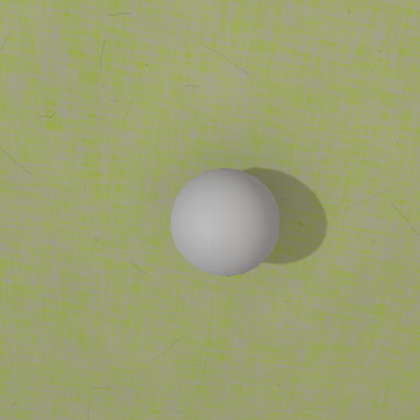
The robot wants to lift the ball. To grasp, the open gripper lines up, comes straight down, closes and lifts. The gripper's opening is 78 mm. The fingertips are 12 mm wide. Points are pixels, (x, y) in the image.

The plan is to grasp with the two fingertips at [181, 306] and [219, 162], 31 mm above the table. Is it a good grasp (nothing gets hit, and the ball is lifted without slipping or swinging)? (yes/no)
yes
